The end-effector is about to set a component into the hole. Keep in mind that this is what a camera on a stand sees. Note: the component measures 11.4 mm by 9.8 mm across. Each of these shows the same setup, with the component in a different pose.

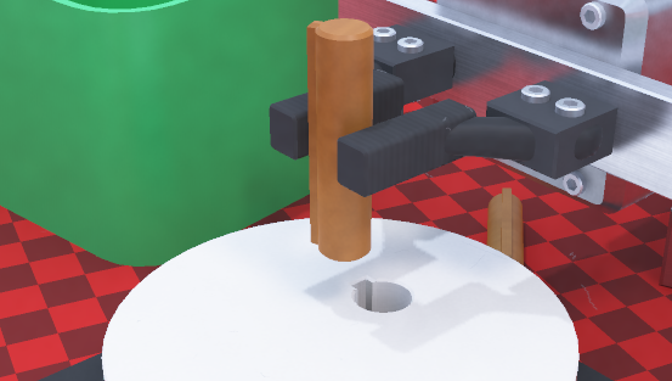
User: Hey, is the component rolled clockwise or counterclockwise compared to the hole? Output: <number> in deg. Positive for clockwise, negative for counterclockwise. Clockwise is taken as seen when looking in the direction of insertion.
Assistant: -22.7
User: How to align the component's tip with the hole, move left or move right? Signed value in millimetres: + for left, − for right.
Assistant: -7
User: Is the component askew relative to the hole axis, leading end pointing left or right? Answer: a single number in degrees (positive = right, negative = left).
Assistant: 0.0
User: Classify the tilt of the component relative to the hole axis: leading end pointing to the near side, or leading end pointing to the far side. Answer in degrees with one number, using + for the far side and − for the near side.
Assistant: 0.0
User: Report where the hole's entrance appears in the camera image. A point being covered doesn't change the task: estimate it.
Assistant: [383, 295]

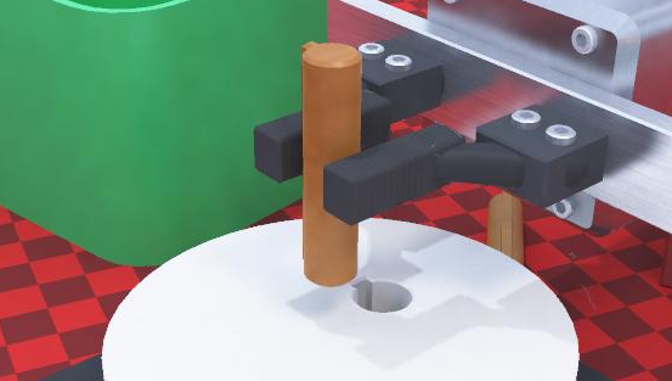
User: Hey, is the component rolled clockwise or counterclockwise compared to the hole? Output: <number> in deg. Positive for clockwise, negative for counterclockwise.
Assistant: 0.0
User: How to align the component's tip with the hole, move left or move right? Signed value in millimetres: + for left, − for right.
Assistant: -10
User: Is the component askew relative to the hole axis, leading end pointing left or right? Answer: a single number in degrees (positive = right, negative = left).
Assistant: -0.8
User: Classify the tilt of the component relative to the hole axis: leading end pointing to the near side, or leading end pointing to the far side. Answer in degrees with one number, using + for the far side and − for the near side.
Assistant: 1.1
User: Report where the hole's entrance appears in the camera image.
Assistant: [383, 295]

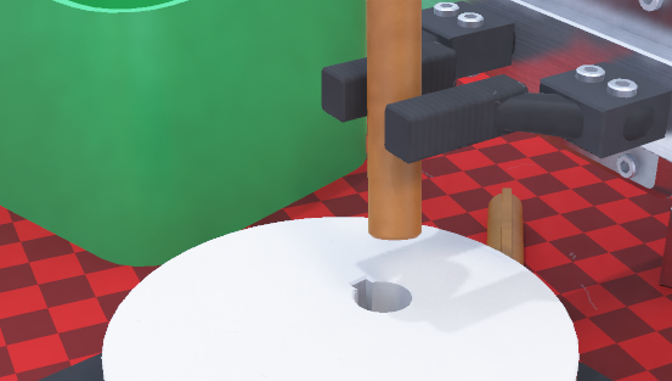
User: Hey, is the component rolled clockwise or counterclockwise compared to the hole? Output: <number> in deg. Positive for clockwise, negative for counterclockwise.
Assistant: 7.4
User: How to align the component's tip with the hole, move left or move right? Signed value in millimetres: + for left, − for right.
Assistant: 2
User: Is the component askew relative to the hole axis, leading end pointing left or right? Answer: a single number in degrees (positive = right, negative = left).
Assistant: 1.5
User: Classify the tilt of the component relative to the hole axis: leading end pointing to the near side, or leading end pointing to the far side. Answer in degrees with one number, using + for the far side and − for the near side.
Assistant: -20.0
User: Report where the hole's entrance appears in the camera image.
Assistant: [383, 295]

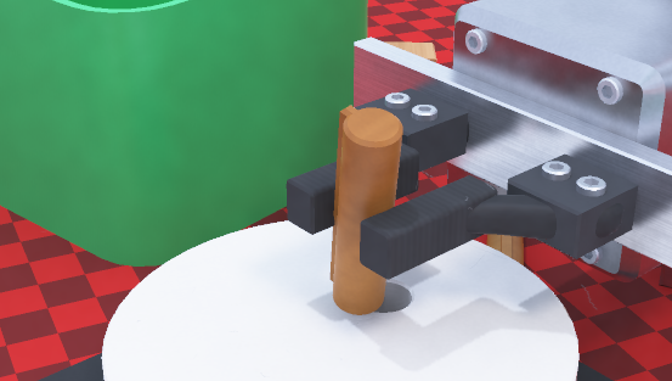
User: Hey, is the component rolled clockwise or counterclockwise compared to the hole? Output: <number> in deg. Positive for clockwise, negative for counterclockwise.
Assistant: -4.5
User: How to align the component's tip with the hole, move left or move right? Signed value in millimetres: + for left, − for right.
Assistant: -5
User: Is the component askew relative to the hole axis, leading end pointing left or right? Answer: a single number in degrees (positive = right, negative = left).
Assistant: -3.3
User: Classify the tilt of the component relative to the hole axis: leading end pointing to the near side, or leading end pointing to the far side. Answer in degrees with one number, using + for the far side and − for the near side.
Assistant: 16.3
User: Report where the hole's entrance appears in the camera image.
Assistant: [383, 295]

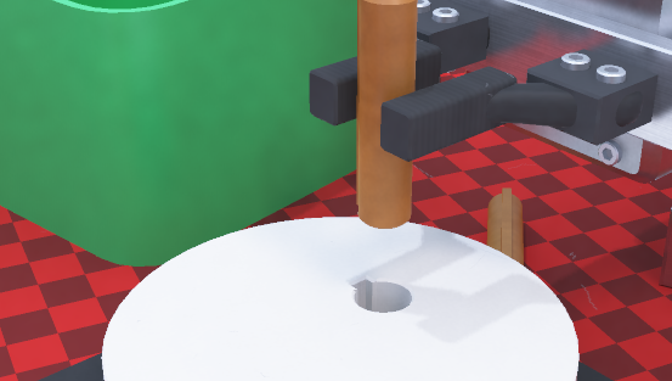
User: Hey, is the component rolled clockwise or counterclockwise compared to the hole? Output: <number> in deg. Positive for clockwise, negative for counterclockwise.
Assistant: 0.0
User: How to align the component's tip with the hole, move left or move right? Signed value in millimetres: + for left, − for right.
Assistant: 0
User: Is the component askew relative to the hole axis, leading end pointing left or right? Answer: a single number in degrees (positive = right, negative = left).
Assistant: 0.0
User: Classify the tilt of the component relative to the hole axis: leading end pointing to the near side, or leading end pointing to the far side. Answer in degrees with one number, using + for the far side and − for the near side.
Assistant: 0.0
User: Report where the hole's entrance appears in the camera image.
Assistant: [383, 295]

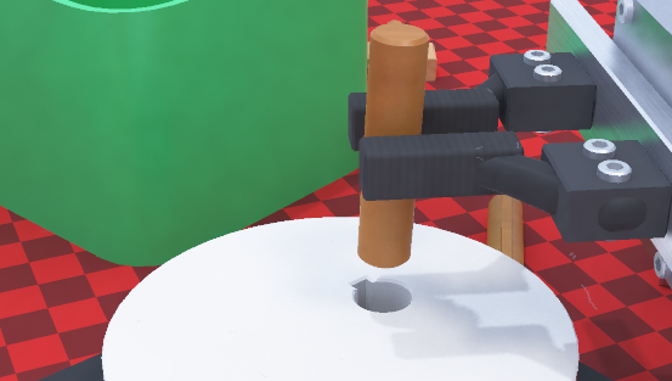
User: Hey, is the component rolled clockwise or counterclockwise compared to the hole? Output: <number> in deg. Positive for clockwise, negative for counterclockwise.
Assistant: 35.1
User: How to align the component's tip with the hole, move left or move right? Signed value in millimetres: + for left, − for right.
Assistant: 0
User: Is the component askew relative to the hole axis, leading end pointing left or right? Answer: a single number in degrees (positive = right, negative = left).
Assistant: -2.7
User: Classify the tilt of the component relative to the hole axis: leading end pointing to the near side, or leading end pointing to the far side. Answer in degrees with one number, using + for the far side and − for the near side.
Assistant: -0.2
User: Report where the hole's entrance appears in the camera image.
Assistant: [383, 295]

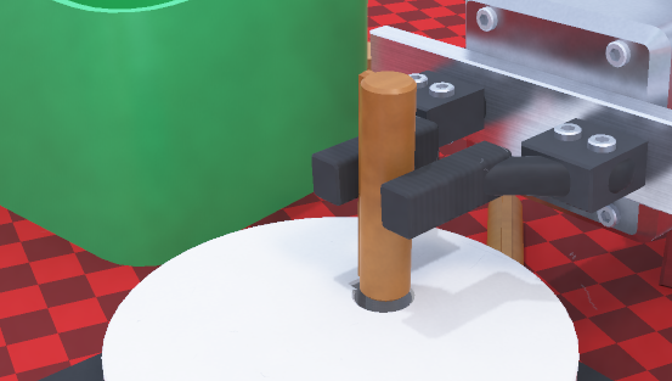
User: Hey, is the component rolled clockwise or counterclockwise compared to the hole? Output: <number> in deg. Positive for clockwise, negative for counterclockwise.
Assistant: 0.0
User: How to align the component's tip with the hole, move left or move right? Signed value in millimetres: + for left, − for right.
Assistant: 0
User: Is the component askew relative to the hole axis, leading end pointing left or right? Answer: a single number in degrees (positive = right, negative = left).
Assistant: 0.1
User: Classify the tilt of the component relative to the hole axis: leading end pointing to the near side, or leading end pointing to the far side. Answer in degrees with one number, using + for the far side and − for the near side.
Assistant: -0.1
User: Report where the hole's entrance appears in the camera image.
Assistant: [383, 295]

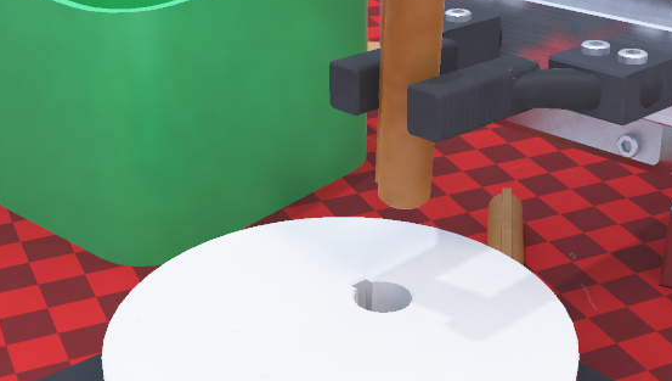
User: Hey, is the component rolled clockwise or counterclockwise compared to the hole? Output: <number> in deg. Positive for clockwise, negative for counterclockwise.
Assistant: -1.8
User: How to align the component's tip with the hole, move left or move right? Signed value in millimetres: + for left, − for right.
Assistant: 3
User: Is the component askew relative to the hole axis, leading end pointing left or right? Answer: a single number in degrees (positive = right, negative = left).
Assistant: -1.5
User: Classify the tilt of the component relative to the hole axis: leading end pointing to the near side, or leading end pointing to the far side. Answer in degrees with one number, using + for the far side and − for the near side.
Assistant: 5.9
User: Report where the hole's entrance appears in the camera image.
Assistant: [383, 295]
